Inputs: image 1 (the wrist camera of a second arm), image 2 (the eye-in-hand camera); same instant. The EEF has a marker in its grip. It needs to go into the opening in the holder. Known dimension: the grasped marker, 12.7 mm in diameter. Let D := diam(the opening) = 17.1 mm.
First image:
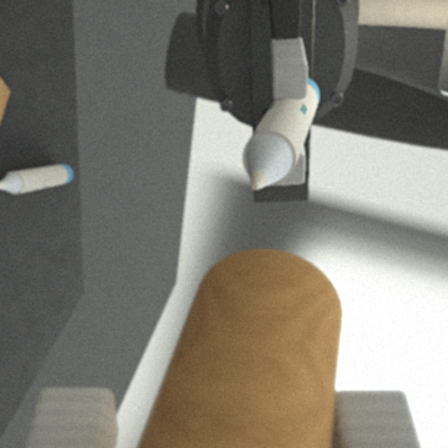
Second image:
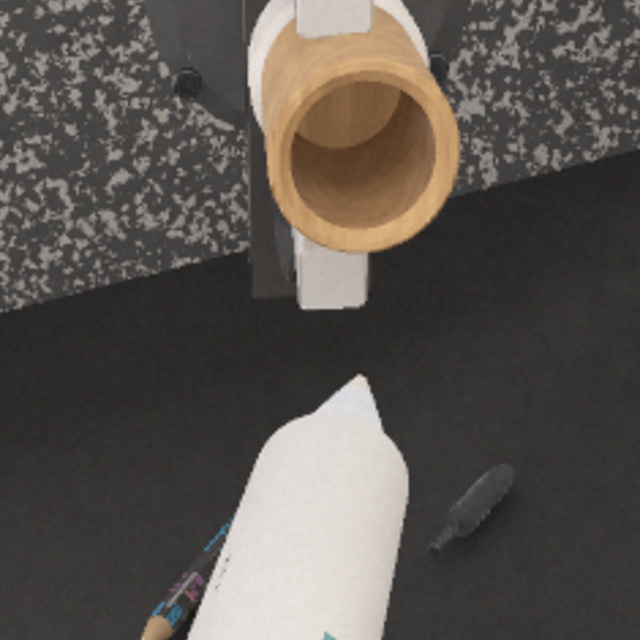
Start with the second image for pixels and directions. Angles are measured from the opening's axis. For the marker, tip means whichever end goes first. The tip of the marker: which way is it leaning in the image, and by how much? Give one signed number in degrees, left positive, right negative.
-10°
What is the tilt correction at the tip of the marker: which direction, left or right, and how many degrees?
Left, 10°
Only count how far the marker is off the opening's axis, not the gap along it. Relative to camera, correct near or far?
Near
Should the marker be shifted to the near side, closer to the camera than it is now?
Yes
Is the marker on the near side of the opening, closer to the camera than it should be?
No
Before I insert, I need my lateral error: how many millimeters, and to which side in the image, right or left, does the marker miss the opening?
5.9 mm, left
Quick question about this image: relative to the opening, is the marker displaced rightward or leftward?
It's displaced leftward.
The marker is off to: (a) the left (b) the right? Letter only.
a
